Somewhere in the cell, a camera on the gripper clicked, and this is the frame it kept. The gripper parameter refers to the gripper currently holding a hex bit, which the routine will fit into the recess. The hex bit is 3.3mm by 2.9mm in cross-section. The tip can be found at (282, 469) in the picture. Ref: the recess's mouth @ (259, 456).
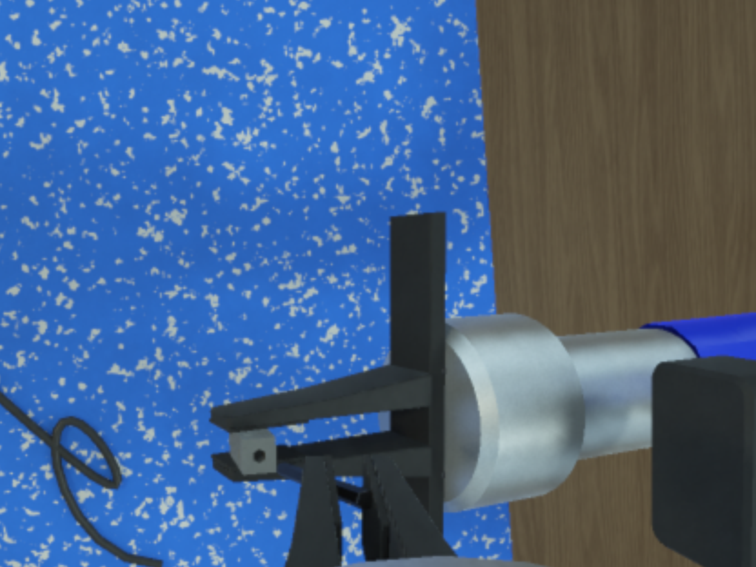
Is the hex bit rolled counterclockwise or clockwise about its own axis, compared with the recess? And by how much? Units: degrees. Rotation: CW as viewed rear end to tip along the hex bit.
Can't tell exactly from this view: somewhere between 31 degrees clockwise and 6 degrees counterclockwise. I'd look again from closer, or from another side.

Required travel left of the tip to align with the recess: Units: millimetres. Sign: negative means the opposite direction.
0

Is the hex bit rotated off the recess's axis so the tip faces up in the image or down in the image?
Down

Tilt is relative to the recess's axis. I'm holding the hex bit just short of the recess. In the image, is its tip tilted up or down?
Down

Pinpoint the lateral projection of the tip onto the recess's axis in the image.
(283, 487)

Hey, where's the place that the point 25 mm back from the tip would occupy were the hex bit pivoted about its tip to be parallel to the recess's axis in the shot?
(310, 502)

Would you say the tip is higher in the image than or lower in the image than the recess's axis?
Higher

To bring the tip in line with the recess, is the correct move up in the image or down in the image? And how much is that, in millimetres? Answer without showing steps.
5 mm down

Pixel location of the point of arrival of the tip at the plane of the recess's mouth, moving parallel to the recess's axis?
(258, 440)

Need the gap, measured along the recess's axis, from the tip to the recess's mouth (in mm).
29

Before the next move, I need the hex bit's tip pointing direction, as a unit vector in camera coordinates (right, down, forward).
[-0.18, 0.06, 0.98]
